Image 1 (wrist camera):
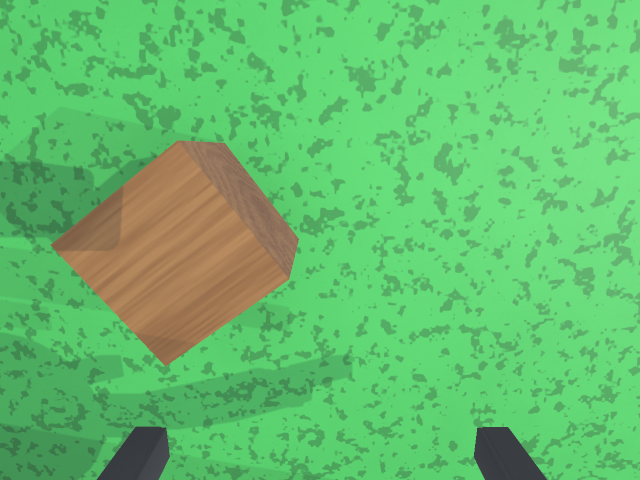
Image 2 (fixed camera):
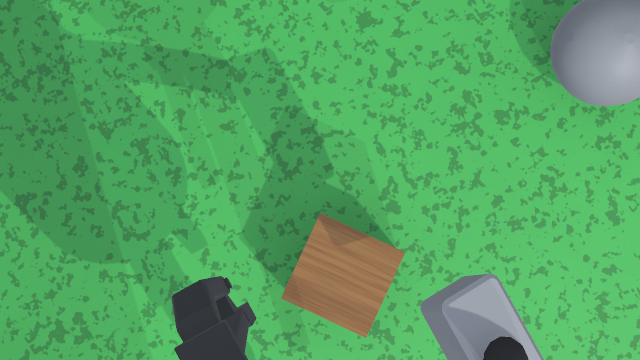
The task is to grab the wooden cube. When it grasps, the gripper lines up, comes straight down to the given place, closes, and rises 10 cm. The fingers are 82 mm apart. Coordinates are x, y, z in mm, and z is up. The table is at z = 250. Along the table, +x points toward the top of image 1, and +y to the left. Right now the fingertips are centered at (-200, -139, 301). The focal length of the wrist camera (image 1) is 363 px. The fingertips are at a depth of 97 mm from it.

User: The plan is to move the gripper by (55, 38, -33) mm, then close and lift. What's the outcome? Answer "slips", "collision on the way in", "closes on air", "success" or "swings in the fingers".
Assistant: success

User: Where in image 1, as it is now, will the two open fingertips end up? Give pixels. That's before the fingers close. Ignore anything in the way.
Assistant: (76, 215) and (332, 214)
